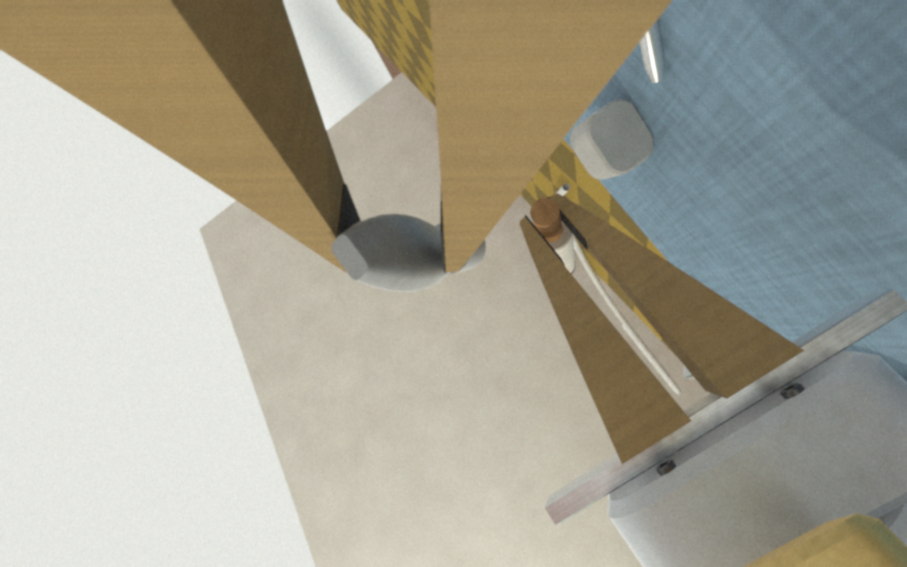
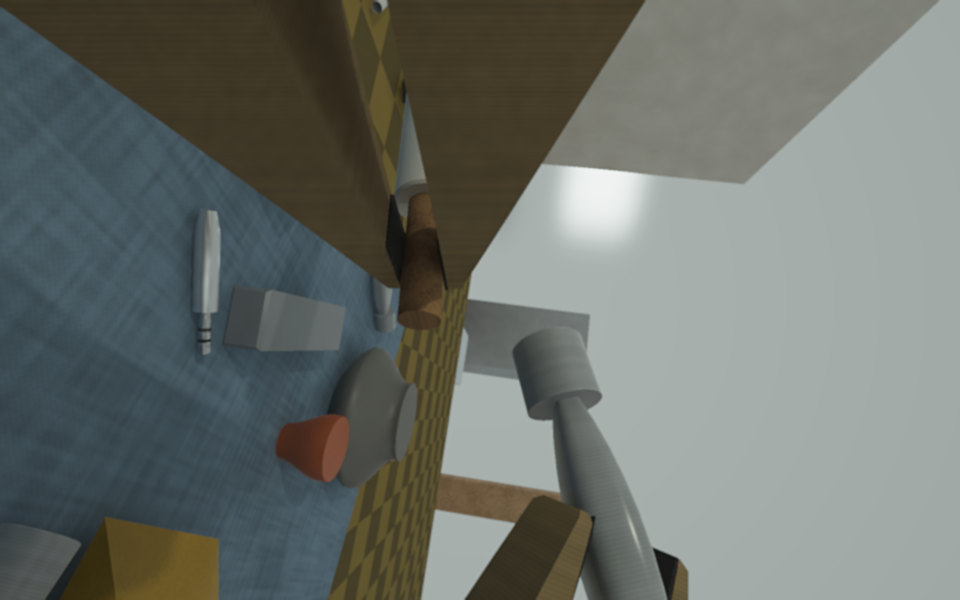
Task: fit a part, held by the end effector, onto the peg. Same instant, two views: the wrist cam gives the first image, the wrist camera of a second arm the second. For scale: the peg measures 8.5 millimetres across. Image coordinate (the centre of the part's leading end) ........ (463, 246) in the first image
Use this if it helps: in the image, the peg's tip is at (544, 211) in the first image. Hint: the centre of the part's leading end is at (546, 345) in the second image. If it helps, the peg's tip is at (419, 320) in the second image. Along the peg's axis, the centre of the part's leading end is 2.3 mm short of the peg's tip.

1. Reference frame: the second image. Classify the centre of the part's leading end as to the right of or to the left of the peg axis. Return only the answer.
right

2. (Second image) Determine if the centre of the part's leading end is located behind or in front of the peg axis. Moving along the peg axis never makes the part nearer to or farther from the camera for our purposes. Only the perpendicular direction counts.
behind

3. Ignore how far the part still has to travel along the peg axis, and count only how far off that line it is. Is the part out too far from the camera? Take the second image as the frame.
Yes

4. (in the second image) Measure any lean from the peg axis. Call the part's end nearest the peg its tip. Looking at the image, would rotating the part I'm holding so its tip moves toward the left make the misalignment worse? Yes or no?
Yes

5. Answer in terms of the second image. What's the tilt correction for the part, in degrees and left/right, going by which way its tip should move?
11° right

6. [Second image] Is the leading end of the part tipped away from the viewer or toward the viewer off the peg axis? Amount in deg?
away, 5°

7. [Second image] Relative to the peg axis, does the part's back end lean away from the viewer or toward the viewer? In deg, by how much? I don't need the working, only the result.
toward, 5°
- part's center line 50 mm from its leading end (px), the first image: (375, 254)
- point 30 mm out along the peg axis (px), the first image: (534, 180)
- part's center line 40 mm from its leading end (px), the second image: (615, 569)
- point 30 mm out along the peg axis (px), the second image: (406, 487)
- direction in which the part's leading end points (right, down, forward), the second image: [-0.19, -0.81, 0.55]
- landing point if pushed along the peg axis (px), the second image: (545, 334)
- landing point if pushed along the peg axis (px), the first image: (465, 247)

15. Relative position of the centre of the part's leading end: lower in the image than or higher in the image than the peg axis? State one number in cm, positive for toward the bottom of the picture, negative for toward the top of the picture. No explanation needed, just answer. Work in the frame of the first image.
0.97

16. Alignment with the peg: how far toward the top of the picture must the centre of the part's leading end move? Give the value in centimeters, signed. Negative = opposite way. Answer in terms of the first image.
0.97
